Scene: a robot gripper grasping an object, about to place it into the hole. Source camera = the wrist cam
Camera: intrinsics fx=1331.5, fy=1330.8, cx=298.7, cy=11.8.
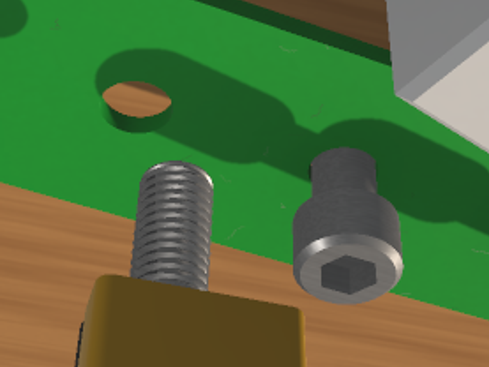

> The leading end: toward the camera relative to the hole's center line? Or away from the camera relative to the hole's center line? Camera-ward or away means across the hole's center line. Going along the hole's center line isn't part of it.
Toward

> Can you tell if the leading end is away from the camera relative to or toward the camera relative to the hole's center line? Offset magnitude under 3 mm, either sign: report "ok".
ok

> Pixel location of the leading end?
(176, 183)

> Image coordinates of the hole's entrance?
(136, 107)

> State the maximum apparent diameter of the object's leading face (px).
72 px

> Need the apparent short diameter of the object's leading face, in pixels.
48 px

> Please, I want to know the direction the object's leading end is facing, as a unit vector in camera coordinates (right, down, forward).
[-0.01, -0.66, 0.75]

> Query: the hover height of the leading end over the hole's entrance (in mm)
9.9 mm

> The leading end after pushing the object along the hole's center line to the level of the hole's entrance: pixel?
(183, 96)

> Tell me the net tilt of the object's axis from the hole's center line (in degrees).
0 degrees
